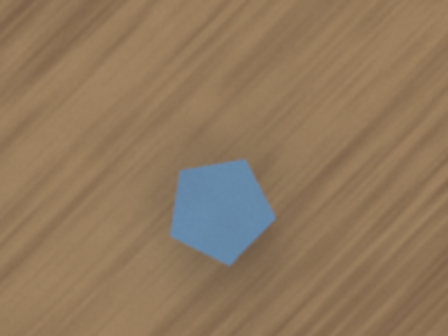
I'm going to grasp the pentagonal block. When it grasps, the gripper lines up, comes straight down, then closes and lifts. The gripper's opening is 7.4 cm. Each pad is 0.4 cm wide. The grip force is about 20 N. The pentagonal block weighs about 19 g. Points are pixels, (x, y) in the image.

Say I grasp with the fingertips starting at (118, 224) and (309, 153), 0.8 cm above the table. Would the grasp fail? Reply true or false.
false
